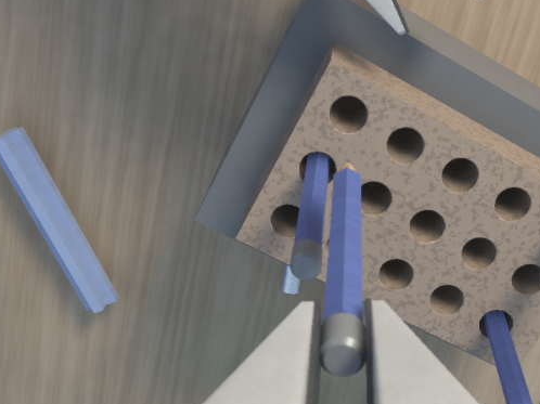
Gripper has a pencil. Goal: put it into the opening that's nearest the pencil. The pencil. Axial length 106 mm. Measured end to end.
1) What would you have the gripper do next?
It's lined up and straight, so slide it straight in.
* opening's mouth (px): [348, 115]
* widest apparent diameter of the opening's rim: 38 px
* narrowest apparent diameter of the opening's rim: 37 px
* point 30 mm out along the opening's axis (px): [347, 142]
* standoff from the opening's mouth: 43.5 mm
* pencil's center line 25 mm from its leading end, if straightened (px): [347, 193]
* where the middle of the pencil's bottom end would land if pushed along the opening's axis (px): [349, 119]
